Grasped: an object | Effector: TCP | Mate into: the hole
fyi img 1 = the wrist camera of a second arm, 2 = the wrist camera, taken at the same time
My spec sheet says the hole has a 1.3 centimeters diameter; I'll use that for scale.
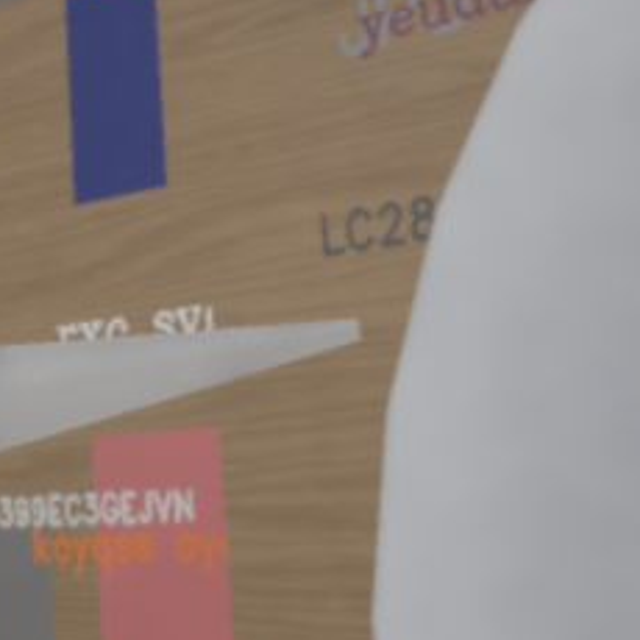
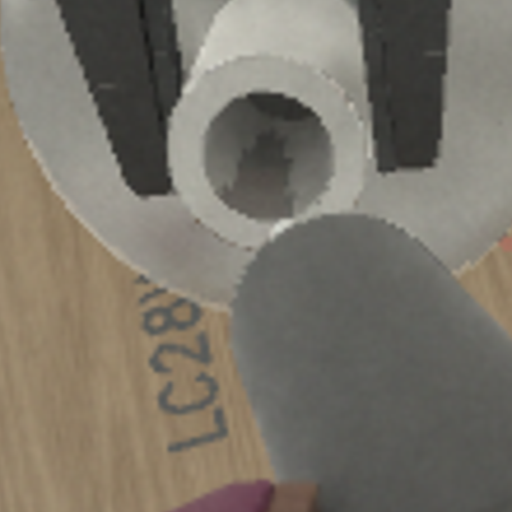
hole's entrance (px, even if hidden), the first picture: x=437, y=321
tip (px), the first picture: x=358, y=329
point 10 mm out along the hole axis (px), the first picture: x=340, y=321
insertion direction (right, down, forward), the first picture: [1.00, 0.00, 0.02]
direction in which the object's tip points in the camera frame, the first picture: [0.98, -0.17, 0.12]
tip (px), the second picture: x=284, y=230
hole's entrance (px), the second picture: x=267, y=157
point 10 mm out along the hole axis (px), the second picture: x=261, y=184
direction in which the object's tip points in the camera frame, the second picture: [-0.23, -0.36, 0.90]
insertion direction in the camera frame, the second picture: [-0.07, -0.47, 0.88]
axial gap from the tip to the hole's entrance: 8.2 mm
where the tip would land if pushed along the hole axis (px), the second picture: x=288, y=206
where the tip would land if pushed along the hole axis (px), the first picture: x=434, y=329
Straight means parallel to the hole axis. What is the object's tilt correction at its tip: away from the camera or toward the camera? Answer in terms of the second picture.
The tip needs 8.9° toward the camera.
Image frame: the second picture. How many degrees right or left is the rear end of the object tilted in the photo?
7.5° right.
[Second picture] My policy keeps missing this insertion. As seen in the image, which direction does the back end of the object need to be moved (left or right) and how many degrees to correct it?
Left, 7.5 degrees
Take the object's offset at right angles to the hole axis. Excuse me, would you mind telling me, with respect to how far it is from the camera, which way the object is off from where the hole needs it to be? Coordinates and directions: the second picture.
Too far from the camera
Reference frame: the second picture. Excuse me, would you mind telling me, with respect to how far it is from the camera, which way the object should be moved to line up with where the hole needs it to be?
Nearer the camera
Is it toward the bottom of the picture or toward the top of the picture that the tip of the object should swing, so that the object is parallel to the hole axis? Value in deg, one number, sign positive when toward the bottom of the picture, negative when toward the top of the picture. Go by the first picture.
10.5
